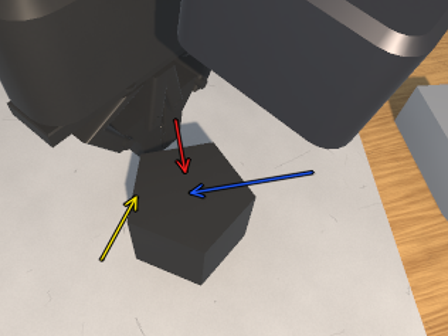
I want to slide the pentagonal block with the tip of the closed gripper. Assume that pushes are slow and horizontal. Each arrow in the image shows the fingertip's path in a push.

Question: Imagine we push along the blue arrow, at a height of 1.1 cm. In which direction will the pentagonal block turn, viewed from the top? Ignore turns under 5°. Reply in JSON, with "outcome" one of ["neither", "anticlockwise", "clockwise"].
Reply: {"outcome": "anticlockwise"}
